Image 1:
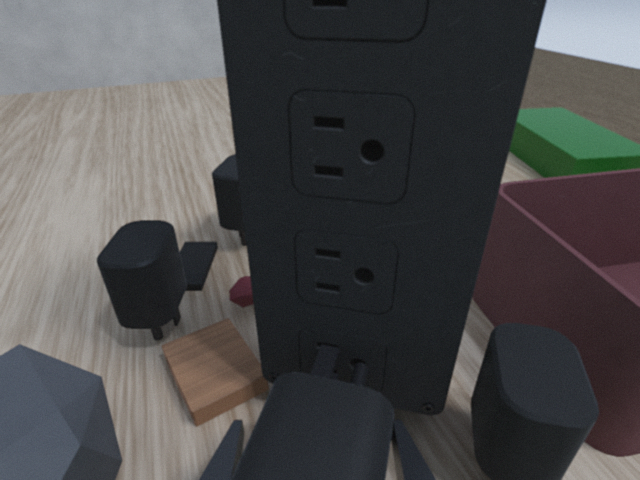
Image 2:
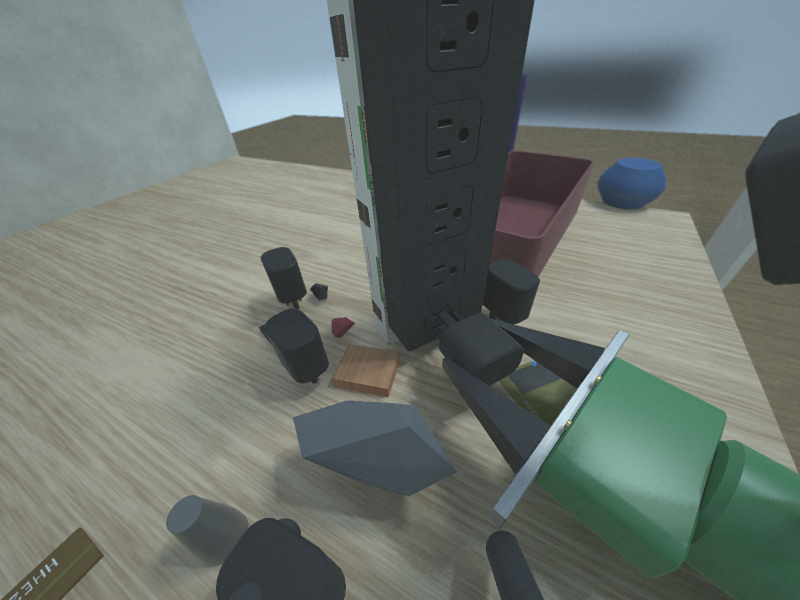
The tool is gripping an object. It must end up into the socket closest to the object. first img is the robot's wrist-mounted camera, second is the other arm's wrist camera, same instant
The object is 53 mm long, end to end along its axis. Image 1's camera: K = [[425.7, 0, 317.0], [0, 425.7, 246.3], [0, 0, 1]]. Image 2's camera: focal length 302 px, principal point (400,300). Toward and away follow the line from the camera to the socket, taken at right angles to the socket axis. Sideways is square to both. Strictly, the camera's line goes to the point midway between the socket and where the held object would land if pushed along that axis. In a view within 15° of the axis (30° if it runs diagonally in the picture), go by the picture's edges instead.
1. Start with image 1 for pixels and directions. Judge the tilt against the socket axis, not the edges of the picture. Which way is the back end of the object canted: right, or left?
It's canted left.
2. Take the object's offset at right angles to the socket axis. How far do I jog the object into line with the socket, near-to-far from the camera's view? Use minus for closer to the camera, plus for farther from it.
+2.2 mm
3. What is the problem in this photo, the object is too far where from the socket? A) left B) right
B
